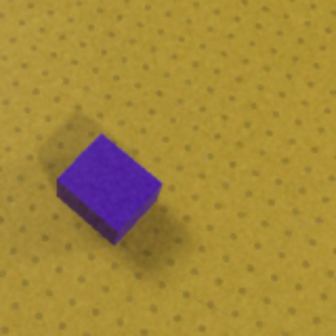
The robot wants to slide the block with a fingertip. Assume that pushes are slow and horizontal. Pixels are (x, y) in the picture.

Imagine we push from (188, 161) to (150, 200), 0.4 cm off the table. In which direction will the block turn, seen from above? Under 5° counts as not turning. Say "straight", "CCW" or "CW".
CW
